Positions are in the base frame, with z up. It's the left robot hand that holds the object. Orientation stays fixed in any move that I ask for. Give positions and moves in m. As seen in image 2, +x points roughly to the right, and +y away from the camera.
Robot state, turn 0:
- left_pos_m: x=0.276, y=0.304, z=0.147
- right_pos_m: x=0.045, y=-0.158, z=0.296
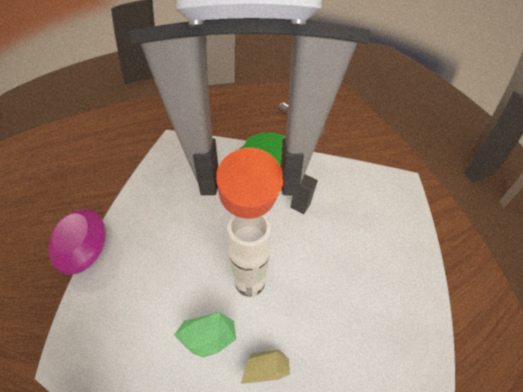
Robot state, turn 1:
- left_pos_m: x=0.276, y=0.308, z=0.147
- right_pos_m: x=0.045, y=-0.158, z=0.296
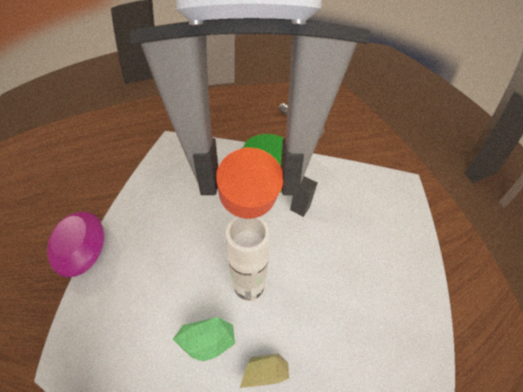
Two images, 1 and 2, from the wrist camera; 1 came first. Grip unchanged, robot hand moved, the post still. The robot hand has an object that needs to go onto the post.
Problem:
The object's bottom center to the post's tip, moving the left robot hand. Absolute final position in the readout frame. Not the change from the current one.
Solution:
x=0.277, y=0.300, z=0.119
